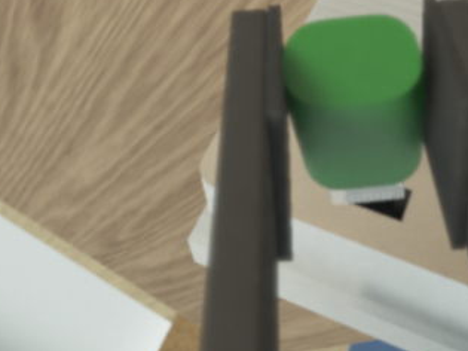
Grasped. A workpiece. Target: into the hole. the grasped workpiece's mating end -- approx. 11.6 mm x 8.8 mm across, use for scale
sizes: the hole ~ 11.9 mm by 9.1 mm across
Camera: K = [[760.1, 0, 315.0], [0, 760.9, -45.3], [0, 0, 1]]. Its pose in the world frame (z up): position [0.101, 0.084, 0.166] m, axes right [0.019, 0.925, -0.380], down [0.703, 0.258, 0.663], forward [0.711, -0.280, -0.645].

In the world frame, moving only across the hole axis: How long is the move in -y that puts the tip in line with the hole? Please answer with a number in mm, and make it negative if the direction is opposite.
0.4
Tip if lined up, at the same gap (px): (382, 132)

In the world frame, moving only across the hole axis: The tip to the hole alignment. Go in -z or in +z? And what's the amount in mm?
-z, 9.6 mm

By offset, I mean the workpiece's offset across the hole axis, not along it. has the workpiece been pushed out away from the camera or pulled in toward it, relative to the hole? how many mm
pulled in toward the camera, 9.3 mm

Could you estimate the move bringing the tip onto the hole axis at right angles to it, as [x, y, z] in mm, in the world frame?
[0.0, -0.4, -9.6]
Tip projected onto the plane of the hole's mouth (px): (362, 241)

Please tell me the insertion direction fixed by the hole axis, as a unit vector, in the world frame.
[1.00, 0.00, 0.00]
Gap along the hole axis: 22.4 mm
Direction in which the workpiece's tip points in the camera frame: [0.09, 0.57, 0.82]

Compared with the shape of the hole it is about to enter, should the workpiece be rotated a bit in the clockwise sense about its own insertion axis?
Yes

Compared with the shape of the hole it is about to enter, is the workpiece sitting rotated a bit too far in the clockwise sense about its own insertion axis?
No
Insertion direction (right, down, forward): [0.02, 0.70, 0.71]
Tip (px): (366, 181)
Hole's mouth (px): (377, 195)
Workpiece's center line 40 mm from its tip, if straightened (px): (375, 25)
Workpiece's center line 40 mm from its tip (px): (352, 72)

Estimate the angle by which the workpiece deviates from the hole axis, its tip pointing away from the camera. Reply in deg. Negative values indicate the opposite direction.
10
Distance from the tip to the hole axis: 9.6 mm
